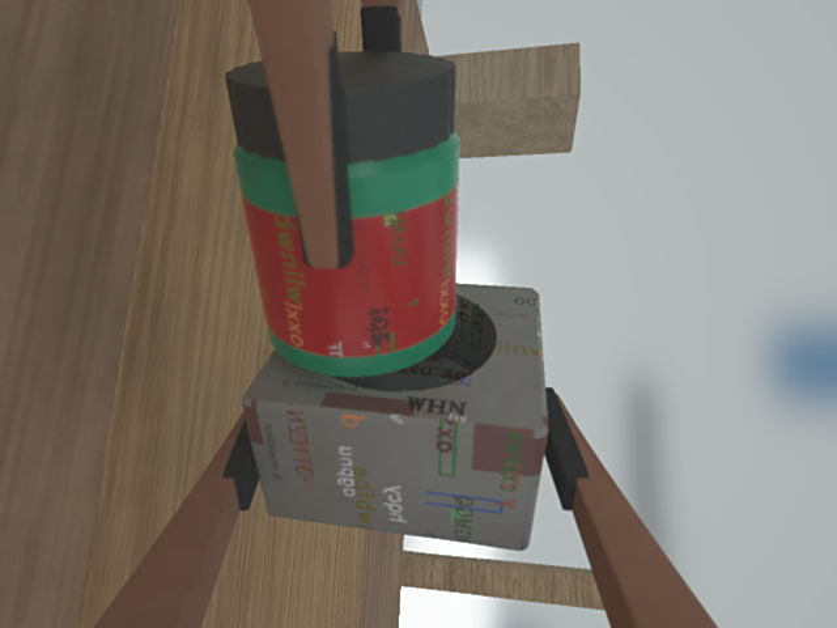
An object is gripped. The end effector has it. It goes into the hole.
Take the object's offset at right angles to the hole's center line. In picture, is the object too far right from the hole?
No
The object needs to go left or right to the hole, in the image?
Right
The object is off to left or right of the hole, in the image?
Left
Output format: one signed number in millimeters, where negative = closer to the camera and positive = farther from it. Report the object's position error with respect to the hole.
1.7
